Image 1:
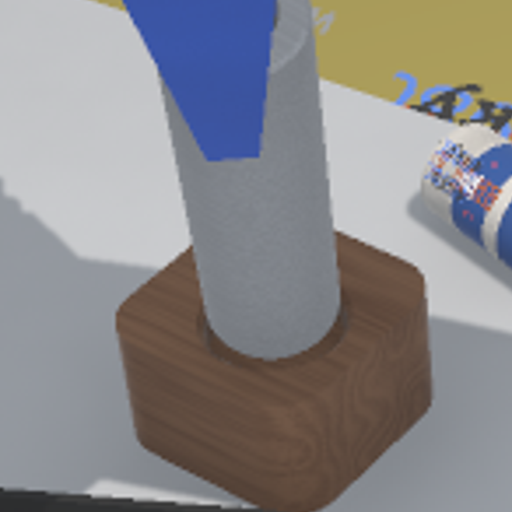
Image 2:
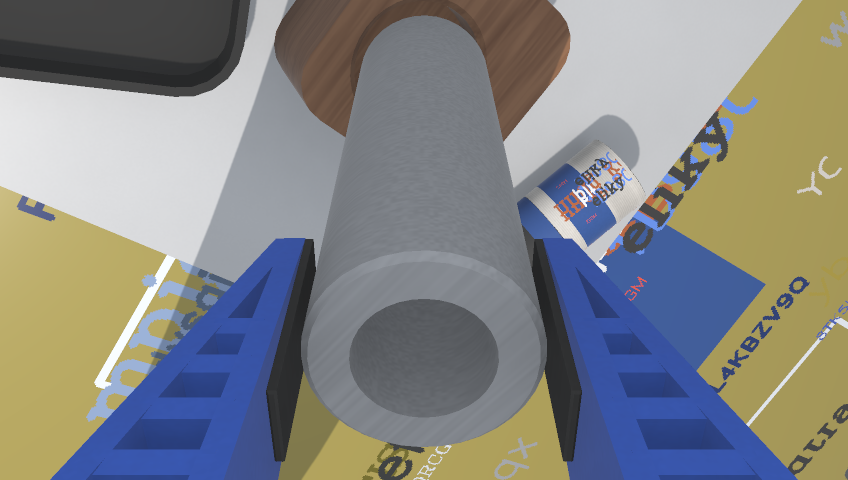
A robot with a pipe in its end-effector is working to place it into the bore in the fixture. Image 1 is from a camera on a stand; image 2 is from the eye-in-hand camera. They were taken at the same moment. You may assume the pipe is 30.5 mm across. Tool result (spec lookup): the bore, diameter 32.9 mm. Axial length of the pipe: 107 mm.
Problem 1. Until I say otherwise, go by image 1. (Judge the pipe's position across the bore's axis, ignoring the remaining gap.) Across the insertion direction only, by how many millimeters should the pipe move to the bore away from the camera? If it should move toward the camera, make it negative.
+1.6 mm
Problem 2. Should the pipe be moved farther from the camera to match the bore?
Yes
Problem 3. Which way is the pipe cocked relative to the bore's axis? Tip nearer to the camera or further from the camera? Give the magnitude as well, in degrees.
20° further
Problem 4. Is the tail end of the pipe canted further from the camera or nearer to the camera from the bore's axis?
Nearer
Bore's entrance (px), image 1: (274, 317)
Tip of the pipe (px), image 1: (272, 299)
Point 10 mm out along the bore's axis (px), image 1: (270, 284)
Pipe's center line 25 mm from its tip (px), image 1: (263, 241)
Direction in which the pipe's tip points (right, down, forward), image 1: [0.01, 0.44, 0.90]
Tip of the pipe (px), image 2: (424, 79)
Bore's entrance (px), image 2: (420, 70)
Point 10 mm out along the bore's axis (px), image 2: (434, 82)
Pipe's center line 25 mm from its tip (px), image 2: (424, 117)
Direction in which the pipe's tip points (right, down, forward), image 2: [0.00, -0.50, 0.87]
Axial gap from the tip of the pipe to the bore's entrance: 6.9 mm
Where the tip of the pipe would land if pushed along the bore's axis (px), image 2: (414, 71)
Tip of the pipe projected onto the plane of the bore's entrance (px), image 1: (275, 322)
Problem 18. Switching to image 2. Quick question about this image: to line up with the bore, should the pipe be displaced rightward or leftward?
It should be displaced rightward.
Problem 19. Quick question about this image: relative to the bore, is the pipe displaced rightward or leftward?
It's displaced leftward.
